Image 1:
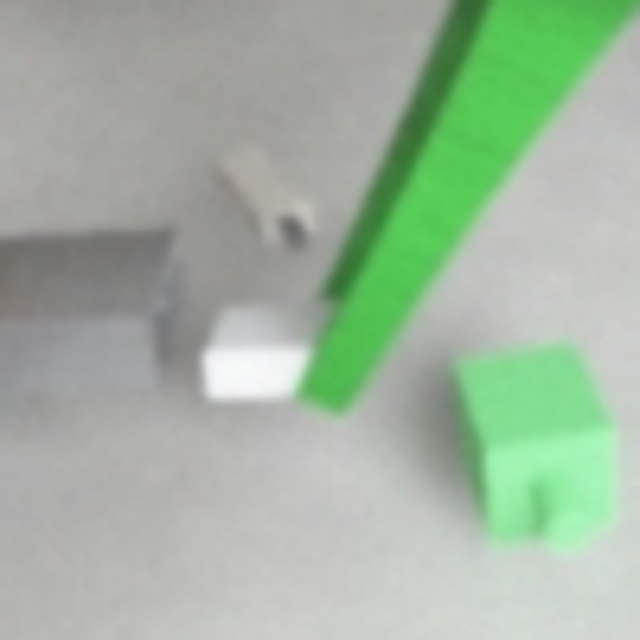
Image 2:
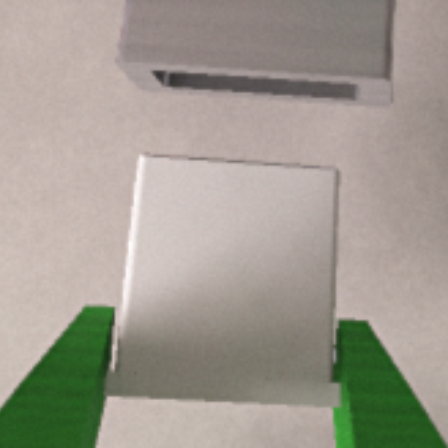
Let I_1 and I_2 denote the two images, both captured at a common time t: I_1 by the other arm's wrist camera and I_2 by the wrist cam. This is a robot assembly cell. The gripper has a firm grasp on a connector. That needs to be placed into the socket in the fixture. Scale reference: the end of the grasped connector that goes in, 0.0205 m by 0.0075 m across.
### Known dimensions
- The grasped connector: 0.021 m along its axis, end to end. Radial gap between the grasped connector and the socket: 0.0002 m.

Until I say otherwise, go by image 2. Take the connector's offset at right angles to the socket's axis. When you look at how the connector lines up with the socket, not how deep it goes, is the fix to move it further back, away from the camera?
No
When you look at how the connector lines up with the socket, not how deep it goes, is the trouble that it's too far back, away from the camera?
Yes
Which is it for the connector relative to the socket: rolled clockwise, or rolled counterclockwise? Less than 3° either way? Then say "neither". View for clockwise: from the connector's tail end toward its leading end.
clockwise
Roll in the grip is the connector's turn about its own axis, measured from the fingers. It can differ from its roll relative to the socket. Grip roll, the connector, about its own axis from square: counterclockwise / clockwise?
clockwise
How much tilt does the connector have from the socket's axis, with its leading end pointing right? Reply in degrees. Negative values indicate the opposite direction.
-2
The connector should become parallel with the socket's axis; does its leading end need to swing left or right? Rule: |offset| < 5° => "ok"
ok
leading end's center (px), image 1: [216, 351]
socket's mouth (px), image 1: [169, 307]
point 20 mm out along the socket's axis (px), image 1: [295, 303]
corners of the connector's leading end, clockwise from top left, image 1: [223, 305], [228, 348], [209, 400], [203, 354]
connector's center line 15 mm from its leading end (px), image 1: [311, 346]
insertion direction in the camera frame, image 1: [-1.00, 0.03, 0.07]
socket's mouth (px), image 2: [257, 85]
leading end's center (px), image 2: [237, 165]
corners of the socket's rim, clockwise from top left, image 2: [149, 70], [359, 84], [361, 100], [163, 86]
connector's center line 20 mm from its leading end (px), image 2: [221, 386]
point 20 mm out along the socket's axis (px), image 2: [236, 304]
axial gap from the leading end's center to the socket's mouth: 7 mm
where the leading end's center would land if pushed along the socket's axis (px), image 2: [244, 98]
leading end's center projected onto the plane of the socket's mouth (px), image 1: [174, 352]
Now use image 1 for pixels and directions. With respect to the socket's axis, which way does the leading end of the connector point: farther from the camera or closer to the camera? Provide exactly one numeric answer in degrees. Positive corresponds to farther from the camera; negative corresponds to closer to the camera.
-2
